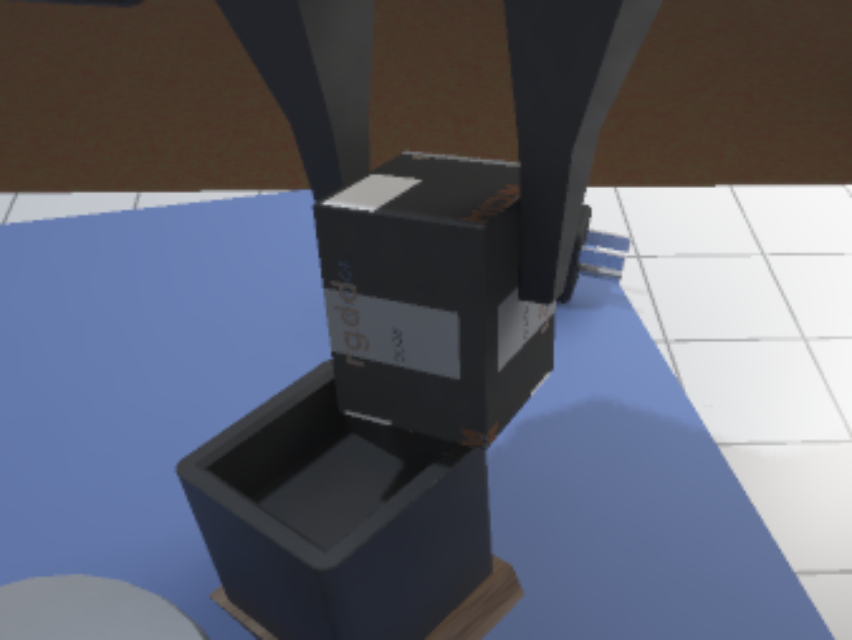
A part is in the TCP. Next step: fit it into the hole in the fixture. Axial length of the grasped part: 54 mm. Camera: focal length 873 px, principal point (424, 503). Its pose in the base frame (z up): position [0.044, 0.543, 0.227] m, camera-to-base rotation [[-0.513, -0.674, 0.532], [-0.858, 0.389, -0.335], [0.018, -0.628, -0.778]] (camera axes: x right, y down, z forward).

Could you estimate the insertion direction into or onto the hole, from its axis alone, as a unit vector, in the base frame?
[-0.14, -0.04, -0.99]
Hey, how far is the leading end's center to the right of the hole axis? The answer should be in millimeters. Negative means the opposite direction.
33.3
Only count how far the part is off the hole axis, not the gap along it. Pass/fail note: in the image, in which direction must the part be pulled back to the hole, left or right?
Left
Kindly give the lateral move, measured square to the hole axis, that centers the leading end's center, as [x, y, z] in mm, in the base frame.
[4.9, 34.0, -2.2]
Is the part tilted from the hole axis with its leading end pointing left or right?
left
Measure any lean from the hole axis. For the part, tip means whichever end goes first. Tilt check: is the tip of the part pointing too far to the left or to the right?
left
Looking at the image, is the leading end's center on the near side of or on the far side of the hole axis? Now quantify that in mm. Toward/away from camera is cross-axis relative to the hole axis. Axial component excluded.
far side, 8.8 mm
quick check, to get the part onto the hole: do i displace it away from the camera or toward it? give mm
toward the camera, 8.8 mm
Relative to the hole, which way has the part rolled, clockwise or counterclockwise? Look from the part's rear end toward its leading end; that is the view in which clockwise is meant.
counterclockwise
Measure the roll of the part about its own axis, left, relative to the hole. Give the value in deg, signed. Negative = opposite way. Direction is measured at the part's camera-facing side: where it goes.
-14.1
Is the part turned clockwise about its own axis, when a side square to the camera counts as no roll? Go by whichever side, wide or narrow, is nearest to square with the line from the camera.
yes
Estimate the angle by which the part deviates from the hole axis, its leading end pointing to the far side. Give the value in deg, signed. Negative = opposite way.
-7.5
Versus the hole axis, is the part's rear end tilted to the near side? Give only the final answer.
no
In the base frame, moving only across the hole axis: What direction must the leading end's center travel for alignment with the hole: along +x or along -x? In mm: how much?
+x, 4.9 mm
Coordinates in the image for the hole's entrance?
(329, 450)
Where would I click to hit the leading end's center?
(448, 392)
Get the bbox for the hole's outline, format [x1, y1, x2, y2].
[202, 372, 457, 545]
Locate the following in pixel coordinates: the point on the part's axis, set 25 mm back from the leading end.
(445, 304)
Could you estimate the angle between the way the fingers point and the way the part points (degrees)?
0.0°
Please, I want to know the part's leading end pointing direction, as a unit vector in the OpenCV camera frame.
[0.05, 0.79, 0.61]
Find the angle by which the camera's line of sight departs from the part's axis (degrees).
59.7°
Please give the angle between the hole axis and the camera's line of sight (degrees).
49.4°
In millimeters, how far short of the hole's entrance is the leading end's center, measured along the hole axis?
6.0 mm
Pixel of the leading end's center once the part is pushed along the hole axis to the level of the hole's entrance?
(450, 409)
